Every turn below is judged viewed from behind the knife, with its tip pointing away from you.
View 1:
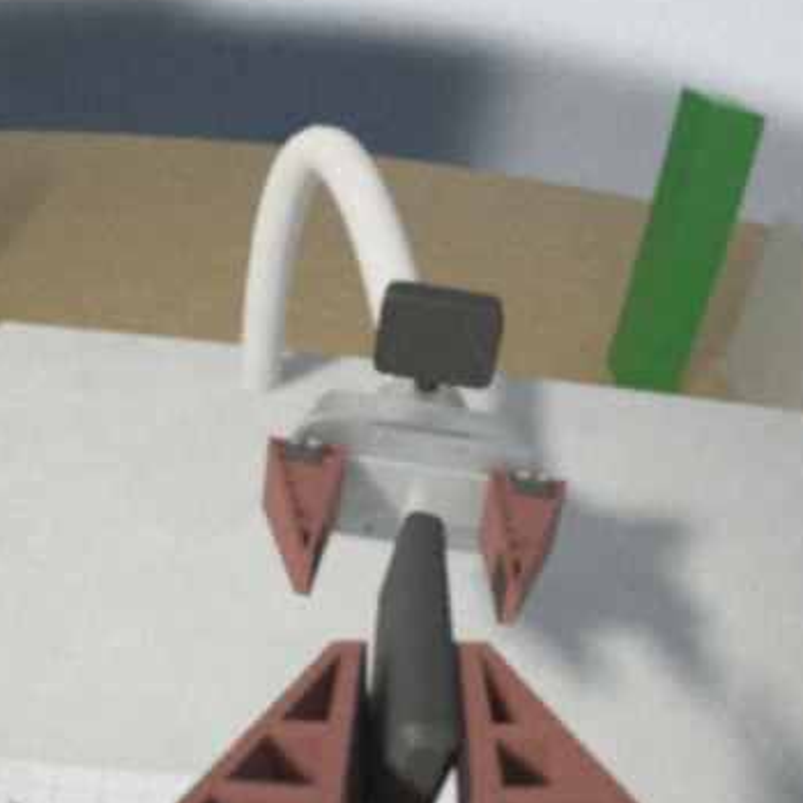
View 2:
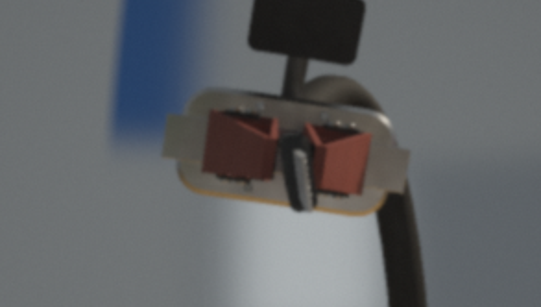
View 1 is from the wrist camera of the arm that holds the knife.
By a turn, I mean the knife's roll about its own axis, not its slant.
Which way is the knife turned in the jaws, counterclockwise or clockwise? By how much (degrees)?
Clockwise, 16.7 degrees

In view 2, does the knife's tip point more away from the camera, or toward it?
Toward

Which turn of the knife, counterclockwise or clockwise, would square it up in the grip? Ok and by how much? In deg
Counterclockwise, 16.7 degrees
